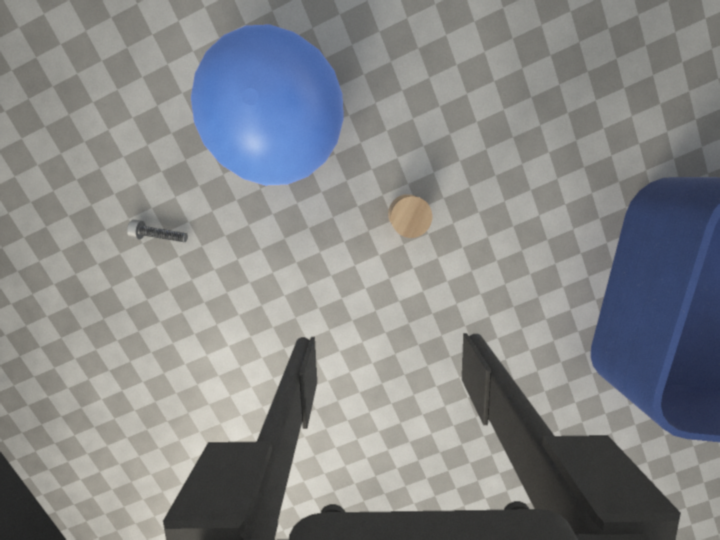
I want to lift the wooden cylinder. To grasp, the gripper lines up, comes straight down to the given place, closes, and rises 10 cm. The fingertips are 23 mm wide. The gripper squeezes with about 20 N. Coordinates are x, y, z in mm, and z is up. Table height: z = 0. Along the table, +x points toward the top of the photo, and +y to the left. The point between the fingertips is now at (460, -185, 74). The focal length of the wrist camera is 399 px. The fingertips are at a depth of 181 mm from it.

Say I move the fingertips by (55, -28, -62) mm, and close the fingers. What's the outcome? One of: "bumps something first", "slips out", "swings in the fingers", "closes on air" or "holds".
holds
